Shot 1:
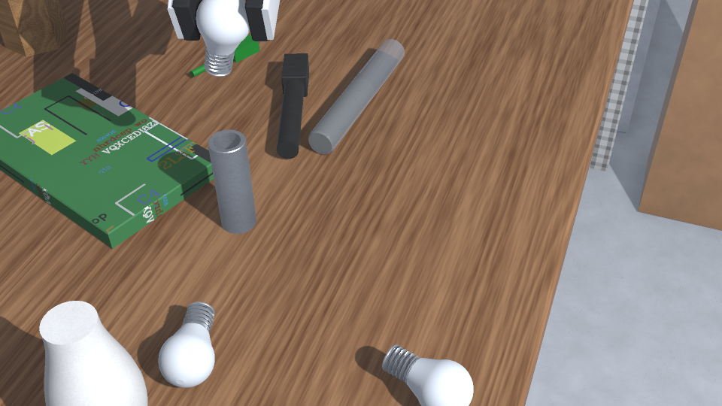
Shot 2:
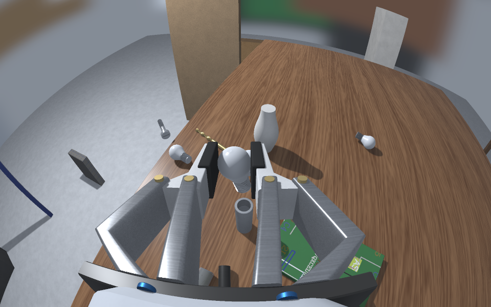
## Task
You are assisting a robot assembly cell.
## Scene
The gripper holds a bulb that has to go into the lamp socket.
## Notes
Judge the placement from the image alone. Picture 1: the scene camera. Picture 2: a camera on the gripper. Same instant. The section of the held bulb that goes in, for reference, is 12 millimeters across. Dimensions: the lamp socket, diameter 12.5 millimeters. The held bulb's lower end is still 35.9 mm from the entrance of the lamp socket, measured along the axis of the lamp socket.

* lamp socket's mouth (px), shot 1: (226, 140)
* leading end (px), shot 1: (218, 68)
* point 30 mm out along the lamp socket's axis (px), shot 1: (218, 84)
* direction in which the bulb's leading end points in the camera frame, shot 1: [-0.22, 0.65, 0.73]
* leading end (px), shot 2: (243, 187)
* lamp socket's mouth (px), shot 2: (243, 205)
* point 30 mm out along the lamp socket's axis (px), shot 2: (243, 187)
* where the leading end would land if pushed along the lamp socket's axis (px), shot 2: (243, 209)
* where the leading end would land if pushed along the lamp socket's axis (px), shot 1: (228, 135)
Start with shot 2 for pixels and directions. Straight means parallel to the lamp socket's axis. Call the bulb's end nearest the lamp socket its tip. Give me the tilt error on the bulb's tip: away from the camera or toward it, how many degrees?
Toward the camera, 6°
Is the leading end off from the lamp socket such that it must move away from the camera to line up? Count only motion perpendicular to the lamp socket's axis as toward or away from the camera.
yes
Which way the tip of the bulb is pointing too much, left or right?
It points too much to the right.
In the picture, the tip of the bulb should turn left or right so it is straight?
left
